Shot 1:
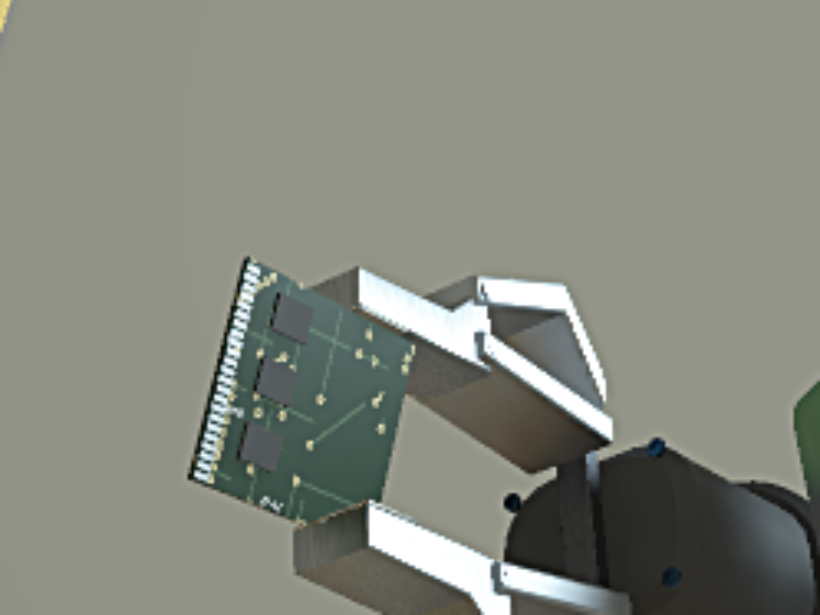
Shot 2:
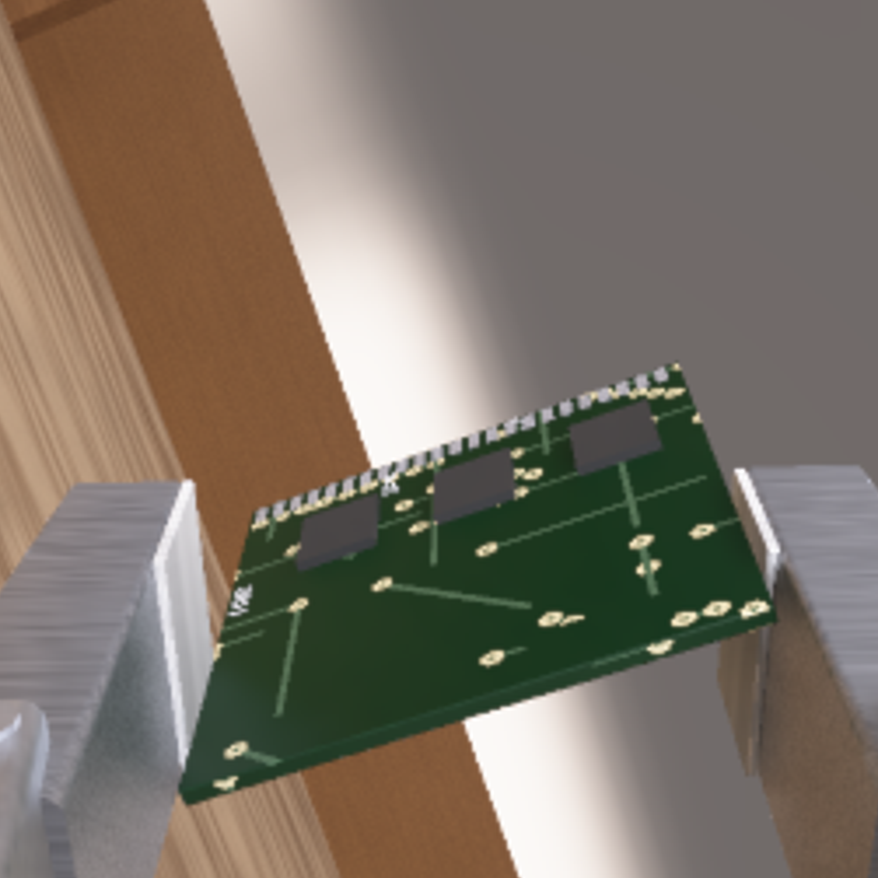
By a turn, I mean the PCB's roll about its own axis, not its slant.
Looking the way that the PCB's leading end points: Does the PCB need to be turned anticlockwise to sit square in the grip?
No

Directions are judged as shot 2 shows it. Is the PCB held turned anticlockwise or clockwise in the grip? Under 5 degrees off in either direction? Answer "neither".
Anticlockwise

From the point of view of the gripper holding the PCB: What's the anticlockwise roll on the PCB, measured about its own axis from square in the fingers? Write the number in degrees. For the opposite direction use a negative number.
+19
